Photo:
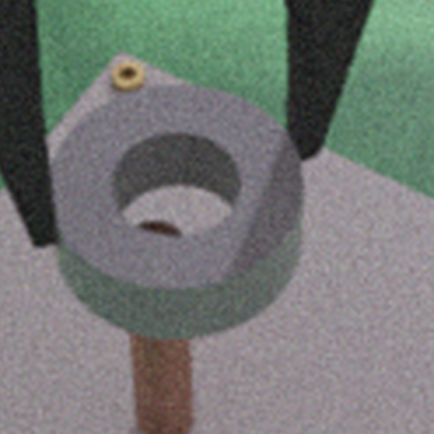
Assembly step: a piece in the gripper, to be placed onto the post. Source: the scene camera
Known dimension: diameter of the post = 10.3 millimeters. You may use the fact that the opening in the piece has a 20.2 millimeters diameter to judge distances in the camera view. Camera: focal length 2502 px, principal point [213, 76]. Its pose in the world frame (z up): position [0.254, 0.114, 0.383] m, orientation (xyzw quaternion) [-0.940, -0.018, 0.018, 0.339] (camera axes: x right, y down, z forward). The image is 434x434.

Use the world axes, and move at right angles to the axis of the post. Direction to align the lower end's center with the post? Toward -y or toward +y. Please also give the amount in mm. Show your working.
Move to the right ≈ -4.0 mm, along [0.99, 0.11, 0.00]
Move away from the viewer ≈ -1.4 mm, along [-0.11, 0.99, 0.00]
y: -4.0 × 0.11 + -1.4 × 0.99 = -1.8 mm
Final answer: -y, 1.8 mm

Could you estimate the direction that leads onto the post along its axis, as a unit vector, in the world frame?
[0.00, 0.00, -1.00]

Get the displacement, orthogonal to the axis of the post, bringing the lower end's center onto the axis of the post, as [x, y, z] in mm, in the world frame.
[-3.8, -1.8, 0.0]

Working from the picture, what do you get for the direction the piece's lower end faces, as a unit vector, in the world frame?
[0.00, 0.00, -1.00]
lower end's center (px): [178, 236]
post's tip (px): [153, 246]
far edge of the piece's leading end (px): [172, 139]
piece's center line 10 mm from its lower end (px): [176, 198]
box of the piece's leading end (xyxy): [54, 139, 302, 340]
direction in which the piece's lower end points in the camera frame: [0.02, 0.64, 0.77]

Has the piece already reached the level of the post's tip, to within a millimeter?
yes
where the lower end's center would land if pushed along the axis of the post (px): [178, 237]
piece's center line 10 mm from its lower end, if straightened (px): [176, 199]
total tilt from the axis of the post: 0°
